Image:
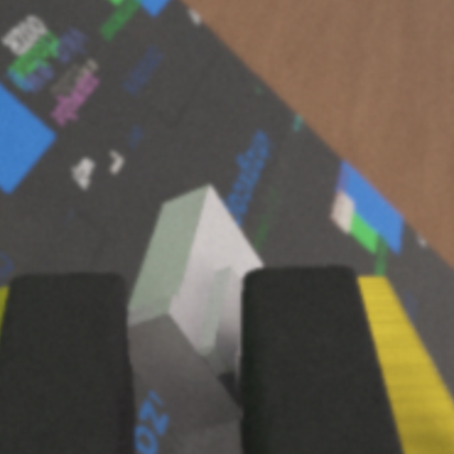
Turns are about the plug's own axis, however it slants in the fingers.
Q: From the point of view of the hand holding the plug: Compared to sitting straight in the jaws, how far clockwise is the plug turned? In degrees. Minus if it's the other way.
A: -30

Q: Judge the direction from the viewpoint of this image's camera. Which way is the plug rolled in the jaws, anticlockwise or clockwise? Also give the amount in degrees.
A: 30 degrees anticlockwise

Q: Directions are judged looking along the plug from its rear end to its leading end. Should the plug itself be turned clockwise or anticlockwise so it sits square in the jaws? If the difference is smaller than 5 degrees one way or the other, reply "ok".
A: Clockwise

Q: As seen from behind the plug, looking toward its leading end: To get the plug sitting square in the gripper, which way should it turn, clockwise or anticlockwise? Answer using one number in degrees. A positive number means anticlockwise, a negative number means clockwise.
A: -30

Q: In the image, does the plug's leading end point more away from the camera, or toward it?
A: Away
